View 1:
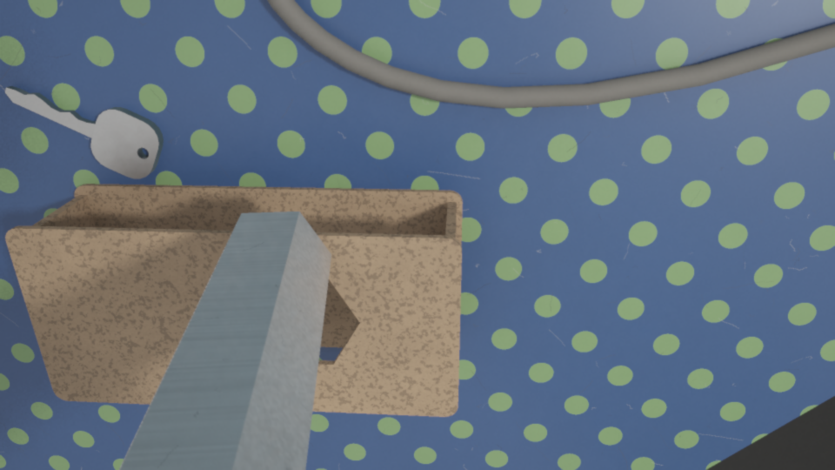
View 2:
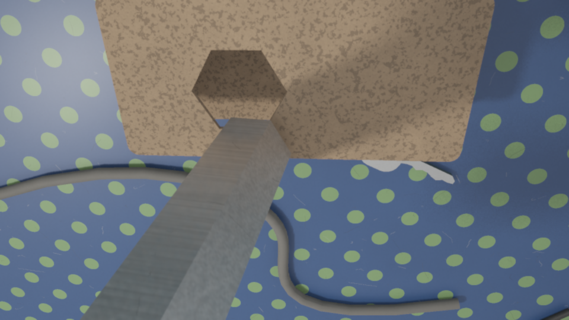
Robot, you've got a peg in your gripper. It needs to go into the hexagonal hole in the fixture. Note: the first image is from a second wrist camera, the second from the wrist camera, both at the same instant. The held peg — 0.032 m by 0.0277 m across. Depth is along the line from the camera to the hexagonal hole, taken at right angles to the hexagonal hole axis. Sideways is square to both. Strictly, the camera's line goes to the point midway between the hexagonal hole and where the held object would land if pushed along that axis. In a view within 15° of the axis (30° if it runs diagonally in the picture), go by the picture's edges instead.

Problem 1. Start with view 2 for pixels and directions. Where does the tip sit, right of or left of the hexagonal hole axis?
Right
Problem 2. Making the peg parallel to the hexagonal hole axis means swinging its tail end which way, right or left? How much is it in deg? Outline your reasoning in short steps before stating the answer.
Tip at (253, 148)
50 mm back along its center line: (209, 226)
If it were straight, that would be at (231, 228)
The difference has a component of 21.6 px left
At about 3.27 px/mm, that's 21.6 / 3.27 = 6.6 mm
Its tail end leans asin(6.6 / 50) = 8° that way, so its tip points right
Final answer: Right, 8°
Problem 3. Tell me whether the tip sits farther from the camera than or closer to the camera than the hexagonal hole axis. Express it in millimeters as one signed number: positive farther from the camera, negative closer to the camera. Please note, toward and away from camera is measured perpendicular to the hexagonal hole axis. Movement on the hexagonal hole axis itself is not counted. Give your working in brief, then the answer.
View 2: tip at (253, 148), hexagonal hole at (239, 91)
View 1: tip at (276, 255), hexagonal hole at (300, 320)
Let g be the gap along the axis, d the offset away from view 2's camera, and s the offset to the right in view 2
s ≈ 12.3 mm
In view 2 it looks 18.8 mm out along the axis: 0.41 g + 0.91 d - 0.08 s = 18.8
In view 1 it looks -14.7 mm out along the axis: 0.58 g - 0.81 d + 0.07 s = -14.7
Solving: g = 2.2 mm, d = 20.8 mm
Final answer: 20.8
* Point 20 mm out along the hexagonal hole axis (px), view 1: (283, 359)
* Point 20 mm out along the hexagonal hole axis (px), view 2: (229, 113)
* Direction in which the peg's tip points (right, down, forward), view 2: [0.21, -0.50, 0.84]
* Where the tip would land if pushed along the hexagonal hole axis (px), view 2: (253, 146)
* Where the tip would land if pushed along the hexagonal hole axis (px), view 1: (278, 251)
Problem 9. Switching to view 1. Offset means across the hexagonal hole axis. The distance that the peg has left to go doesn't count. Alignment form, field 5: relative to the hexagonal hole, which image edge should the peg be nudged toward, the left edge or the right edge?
Right edge
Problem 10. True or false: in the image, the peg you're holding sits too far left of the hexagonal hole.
True
